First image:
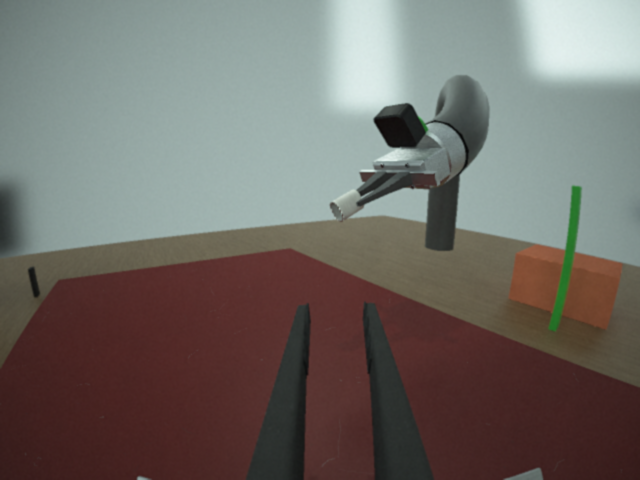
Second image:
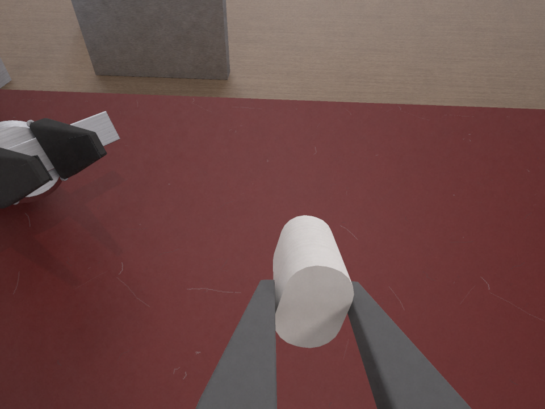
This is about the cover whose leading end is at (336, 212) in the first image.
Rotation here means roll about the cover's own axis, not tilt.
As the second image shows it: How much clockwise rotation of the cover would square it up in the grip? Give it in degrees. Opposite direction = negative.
-15
